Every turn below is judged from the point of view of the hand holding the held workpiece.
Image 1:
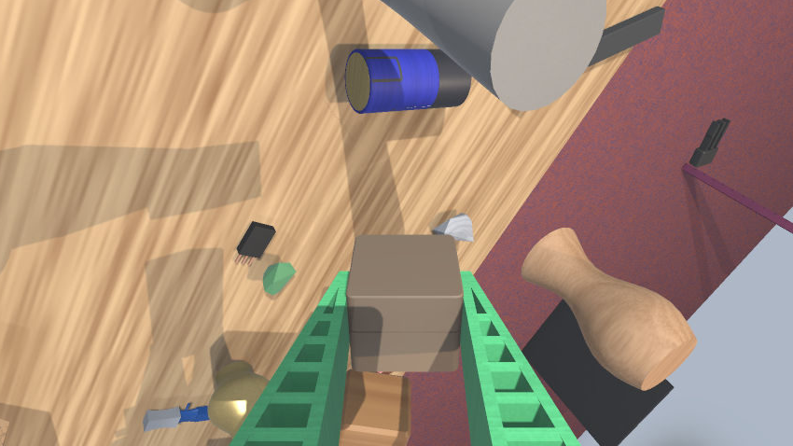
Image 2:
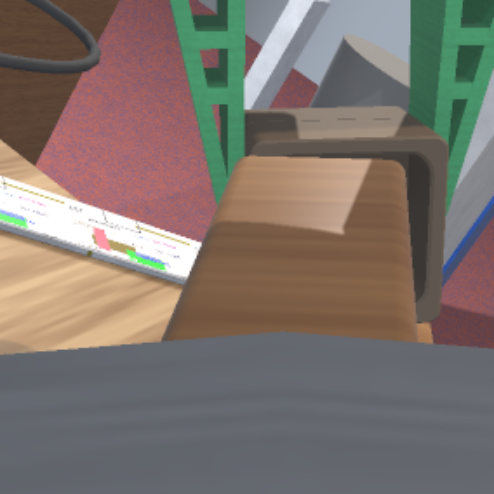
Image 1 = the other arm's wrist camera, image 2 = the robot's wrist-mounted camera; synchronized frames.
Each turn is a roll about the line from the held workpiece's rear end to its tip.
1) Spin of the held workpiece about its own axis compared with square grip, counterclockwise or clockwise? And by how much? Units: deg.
clockwise, 0.2 degrees
